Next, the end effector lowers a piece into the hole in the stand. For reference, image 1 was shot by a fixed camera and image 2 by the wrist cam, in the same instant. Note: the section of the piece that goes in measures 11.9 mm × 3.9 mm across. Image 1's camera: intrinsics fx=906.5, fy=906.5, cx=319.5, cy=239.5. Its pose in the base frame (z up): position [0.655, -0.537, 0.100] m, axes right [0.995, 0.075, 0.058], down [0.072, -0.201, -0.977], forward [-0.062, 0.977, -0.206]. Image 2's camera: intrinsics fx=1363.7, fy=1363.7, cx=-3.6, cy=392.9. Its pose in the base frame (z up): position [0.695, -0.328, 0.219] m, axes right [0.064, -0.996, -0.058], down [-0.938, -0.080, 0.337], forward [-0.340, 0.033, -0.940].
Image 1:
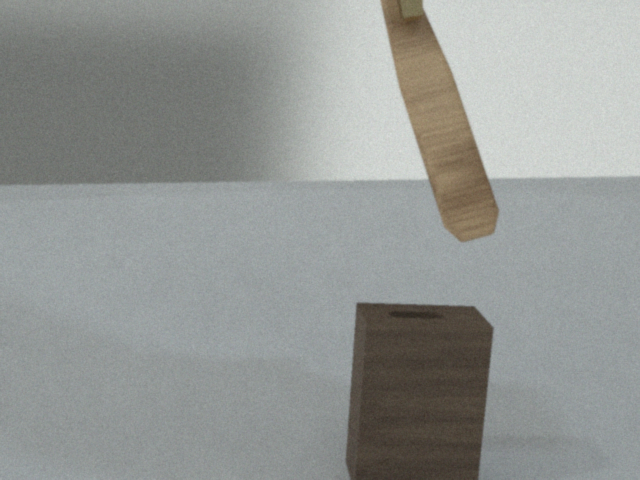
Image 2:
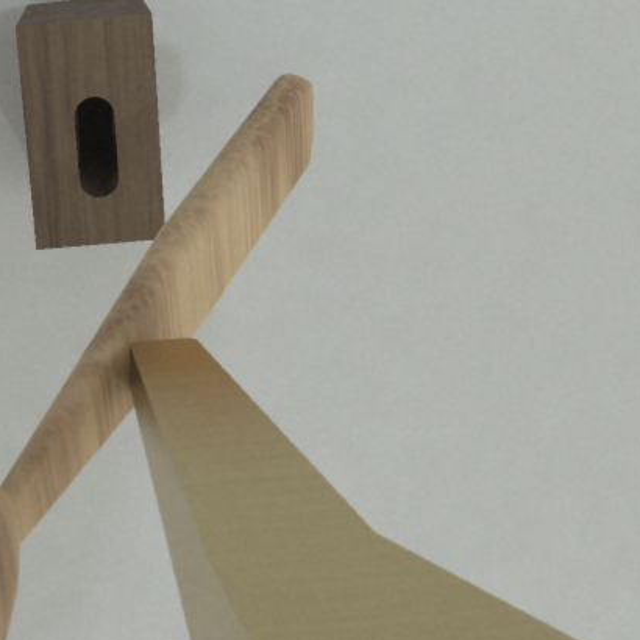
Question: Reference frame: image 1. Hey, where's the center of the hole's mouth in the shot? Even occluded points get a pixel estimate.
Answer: (416, 314)
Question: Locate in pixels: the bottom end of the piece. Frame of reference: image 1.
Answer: (477, 237)
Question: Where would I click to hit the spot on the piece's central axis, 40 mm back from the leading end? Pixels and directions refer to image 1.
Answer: (419, 62)
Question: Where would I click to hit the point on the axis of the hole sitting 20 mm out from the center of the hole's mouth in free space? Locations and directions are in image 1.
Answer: (423, 230)
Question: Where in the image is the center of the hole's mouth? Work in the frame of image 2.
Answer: (96, 147)
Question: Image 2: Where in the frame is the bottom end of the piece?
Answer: (303, 108)
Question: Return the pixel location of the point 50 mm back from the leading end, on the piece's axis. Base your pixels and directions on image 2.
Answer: (119, 363)
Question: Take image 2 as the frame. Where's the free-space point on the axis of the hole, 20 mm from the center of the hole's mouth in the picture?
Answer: (98, 176)
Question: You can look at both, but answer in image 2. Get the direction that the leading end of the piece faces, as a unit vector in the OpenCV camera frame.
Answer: [0.47, -0.58, 0.67]
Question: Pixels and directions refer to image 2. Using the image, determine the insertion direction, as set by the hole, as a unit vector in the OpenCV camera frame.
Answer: [0.06, -0.34, 0.94]
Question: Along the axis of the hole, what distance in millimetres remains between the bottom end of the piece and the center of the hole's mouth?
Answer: 23.5 mm
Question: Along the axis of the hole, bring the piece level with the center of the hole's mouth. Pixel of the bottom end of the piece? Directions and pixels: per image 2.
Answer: (275, 82)
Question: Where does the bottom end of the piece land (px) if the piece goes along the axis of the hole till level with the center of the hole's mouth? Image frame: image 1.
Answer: (467, 348)
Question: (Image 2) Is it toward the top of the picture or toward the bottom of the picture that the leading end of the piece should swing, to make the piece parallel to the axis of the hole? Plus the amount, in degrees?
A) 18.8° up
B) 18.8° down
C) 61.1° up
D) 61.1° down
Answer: B
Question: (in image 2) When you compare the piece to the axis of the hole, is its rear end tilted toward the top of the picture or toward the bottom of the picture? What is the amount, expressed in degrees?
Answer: Down, 18.8°
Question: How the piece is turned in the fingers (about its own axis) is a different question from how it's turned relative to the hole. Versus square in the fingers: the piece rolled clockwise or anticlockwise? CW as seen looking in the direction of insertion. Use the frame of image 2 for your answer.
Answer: Anticlockwise
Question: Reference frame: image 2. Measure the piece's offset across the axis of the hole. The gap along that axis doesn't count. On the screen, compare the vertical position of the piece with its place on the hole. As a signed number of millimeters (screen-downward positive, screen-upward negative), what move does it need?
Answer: +8.5 mm
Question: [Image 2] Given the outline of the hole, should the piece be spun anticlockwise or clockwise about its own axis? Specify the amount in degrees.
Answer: Anticlockwise, 1.4°
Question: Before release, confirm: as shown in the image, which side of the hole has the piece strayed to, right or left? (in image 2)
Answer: Right
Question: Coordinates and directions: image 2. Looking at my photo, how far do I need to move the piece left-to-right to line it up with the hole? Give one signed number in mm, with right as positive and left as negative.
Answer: -22.4 mm
